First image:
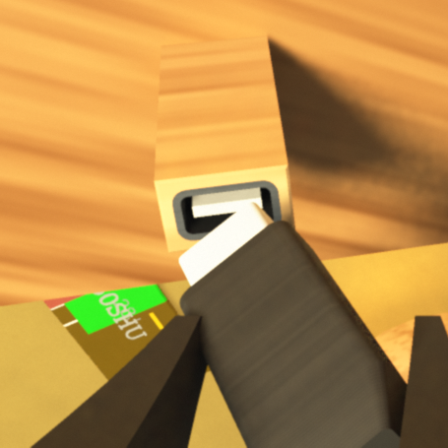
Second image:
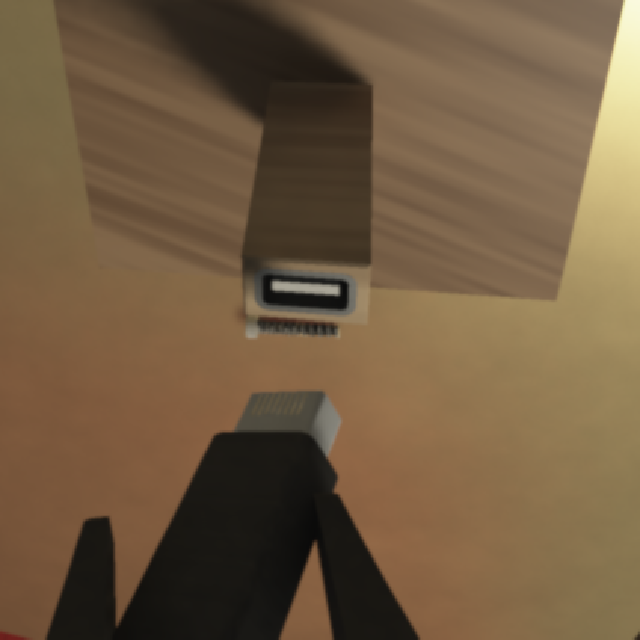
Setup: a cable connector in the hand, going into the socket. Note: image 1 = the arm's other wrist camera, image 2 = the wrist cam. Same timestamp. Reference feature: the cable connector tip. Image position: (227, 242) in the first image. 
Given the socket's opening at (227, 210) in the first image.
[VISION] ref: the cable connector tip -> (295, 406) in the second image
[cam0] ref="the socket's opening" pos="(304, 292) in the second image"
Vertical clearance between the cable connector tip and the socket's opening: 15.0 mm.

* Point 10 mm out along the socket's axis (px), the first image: (230, 253)
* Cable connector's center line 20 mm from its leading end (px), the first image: (284, 339)
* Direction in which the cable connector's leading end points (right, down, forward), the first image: [-0.49, -0.48, 0.73]
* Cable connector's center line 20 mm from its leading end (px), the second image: (236, 543)
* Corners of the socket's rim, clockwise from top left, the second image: (261, 273), (349, 279), (347, 311), (262, 304)
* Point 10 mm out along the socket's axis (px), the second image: (299, 348)
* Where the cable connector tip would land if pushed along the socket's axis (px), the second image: (303, 318)
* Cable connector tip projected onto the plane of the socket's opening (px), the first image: (224, 178)

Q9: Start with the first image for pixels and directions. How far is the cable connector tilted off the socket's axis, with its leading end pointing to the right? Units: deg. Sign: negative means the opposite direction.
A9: -15

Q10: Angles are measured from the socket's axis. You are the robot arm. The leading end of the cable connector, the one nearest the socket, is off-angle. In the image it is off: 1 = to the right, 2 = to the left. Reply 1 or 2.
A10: 2

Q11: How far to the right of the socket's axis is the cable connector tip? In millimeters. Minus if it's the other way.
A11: -0.2

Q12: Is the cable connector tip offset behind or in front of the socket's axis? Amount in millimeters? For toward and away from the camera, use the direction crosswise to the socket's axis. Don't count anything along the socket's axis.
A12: In front, 5.3 mm

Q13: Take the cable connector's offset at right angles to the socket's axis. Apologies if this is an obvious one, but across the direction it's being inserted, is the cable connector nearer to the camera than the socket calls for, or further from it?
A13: nearer

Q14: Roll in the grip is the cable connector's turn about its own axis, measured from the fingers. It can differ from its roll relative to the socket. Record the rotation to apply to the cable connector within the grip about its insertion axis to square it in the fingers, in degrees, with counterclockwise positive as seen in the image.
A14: -28°

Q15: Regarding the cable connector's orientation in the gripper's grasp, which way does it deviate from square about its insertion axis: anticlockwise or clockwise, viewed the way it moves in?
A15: Anticlockwise

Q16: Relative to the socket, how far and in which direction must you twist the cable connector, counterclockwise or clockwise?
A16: Twist it 28° clockwise.

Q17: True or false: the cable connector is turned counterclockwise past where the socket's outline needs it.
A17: True

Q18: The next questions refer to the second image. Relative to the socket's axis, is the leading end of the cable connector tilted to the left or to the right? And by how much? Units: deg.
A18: Right, 15 degrees

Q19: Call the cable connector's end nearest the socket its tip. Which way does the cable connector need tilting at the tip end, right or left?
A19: Left
